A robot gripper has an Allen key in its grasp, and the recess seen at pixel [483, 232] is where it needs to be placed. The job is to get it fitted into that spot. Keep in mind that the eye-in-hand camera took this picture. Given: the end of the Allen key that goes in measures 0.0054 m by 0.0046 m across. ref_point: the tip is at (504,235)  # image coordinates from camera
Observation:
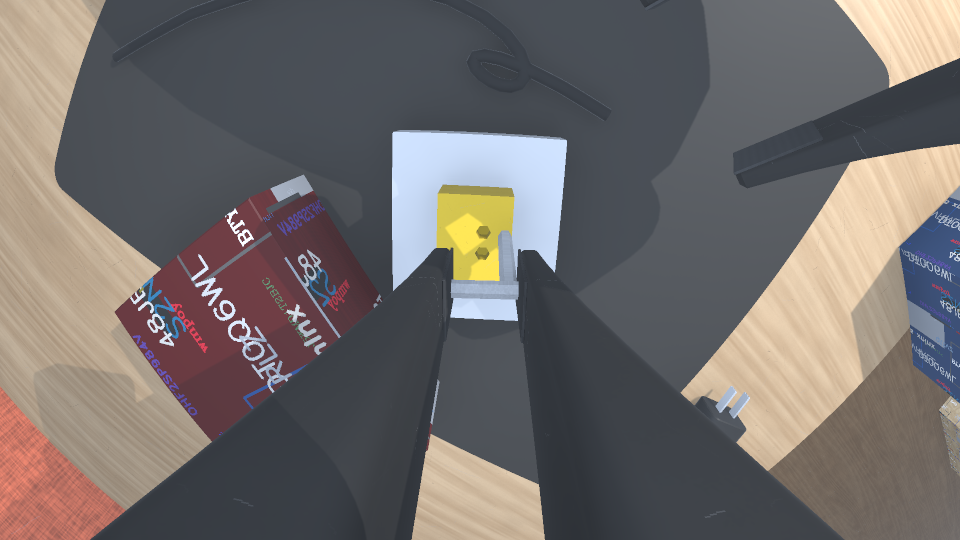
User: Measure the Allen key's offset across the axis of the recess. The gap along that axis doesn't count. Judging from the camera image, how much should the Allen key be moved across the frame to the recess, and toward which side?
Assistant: 8 mm toward the left
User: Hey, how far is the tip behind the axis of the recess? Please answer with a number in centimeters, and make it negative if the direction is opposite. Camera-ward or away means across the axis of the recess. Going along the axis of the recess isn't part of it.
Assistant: 0.1
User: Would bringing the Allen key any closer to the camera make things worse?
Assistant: No
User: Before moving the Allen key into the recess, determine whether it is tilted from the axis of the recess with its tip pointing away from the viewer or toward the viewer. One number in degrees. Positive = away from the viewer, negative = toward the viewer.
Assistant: -4
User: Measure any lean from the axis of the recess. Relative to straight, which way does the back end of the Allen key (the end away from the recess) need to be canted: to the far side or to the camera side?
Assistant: Camera side
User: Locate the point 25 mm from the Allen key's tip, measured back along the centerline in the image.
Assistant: (506,260)
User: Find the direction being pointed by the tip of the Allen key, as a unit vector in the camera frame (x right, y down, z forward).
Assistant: [0.02, -0.40, 0.92]
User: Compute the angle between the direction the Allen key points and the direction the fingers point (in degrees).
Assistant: 4
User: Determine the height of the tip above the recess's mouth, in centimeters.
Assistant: 0.3
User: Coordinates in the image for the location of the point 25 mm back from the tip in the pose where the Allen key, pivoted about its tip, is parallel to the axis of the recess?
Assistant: (507,256)
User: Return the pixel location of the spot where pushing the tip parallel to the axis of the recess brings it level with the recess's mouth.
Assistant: (504,234)
